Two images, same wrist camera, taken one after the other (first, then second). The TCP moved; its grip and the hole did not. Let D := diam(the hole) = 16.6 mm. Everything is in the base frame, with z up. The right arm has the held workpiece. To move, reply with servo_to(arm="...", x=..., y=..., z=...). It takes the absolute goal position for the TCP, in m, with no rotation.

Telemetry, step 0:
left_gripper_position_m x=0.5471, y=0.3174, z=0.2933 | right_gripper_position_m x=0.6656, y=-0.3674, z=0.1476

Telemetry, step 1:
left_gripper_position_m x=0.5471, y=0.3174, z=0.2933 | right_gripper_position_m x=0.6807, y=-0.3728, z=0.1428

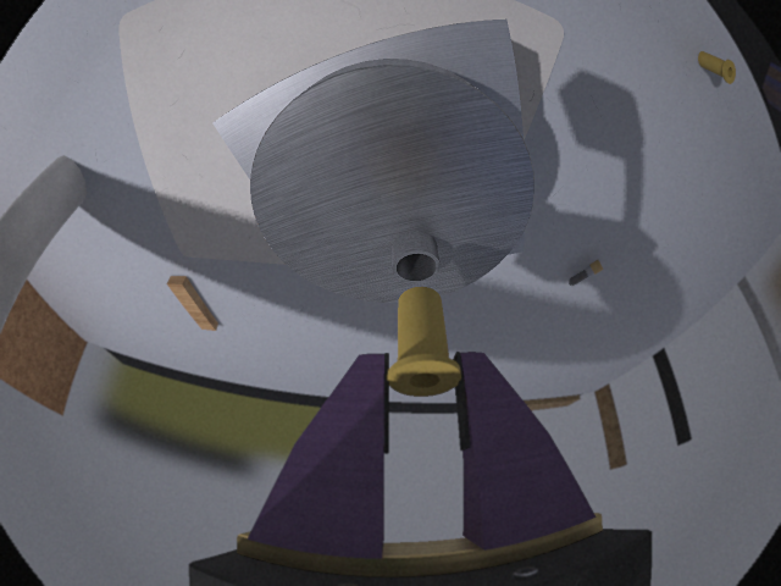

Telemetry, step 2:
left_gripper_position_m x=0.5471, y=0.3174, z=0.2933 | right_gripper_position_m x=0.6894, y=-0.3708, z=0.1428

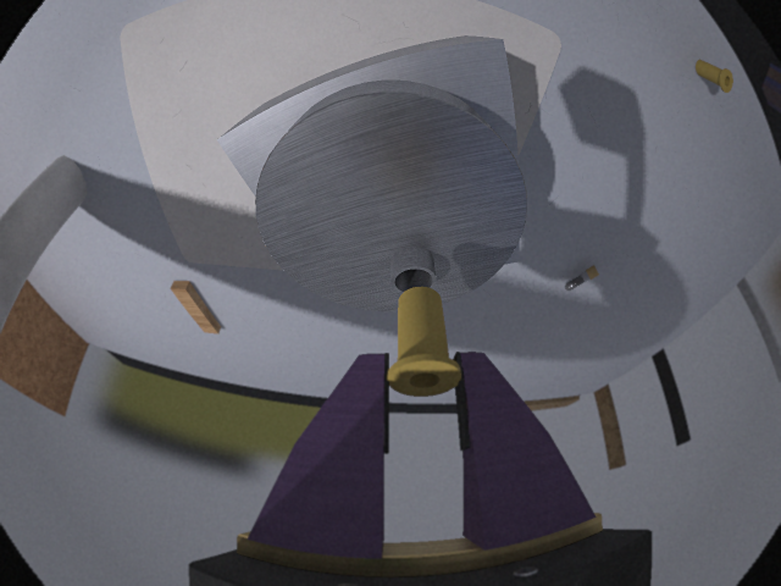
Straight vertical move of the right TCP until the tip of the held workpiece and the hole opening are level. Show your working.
Now at x=0.6894, y=-0.3708, z=0.1428
Move by x=0.0000, y=0.0000, z=-0.0227
x: 0.6894 + 0.0000 = 0.6894
y: -0.3708 + 0.0000 = -0.3708
z: 0.1428 - 0.0227 = 0.1201
=> servo_to(arm="right", x=0.6894, y=-0.3708, z=0.1201)

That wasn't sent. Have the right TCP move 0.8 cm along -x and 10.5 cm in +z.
servo_to(arm="right", x=0.6814, y=-0.3708, z=0.2478)
